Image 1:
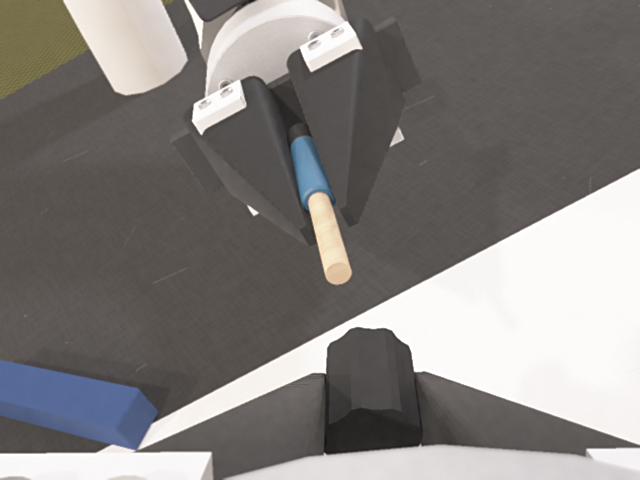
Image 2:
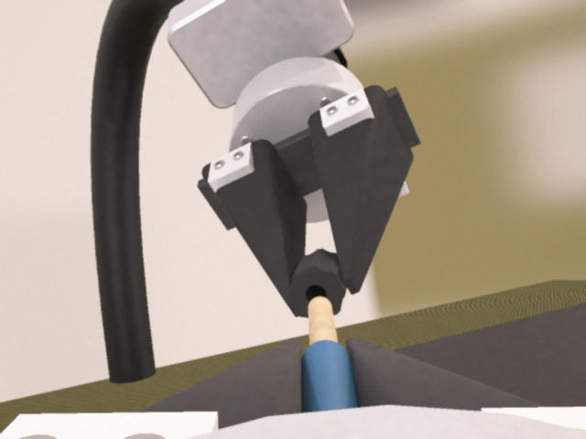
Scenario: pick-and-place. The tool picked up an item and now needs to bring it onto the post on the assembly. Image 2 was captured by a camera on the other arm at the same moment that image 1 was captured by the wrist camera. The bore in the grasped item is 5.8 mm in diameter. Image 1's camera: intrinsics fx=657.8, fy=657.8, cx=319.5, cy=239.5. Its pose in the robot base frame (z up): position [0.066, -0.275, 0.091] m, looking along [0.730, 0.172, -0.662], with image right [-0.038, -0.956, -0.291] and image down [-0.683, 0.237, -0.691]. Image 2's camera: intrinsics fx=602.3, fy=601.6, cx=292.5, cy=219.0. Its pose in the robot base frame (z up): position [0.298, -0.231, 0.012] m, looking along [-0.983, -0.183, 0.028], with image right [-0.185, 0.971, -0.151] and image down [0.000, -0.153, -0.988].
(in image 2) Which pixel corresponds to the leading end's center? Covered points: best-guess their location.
[316, 295]
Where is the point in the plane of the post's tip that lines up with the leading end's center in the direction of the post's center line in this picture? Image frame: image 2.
[318, 322]
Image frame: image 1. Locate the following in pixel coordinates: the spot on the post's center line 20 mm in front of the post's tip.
[354, 334]
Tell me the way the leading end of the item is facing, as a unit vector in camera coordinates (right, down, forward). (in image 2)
[-0.15, 0.21, -0.97]
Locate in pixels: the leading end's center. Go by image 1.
[368, 358]
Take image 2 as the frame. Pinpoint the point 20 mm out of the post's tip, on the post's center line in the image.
[317, 285]
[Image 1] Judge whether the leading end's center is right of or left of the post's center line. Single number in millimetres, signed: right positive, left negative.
1.1
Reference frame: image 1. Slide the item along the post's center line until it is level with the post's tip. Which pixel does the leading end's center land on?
[347, 284]
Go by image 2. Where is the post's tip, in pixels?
[319, 308]
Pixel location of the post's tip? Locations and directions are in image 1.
[338, 273]
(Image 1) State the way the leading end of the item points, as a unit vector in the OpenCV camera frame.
[0.02, -0.52, 0.85]
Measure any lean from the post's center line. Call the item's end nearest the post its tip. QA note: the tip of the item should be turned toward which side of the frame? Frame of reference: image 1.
Left
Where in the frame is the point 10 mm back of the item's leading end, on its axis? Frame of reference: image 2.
[319, 283]
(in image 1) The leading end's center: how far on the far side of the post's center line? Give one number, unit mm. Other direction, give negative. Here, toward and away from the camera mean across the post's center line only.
3.3
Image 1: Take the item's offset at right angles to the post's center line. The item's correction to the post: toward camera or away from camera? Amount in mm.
Toward camera, 3.3 mm.
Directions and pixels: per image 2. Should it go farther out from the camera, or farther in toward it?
Farther in toward the camera, 3.4 mm.
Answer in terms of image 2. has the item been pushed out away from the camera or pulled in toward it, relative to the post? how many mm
pushed out away from the camera, 3.4 mm
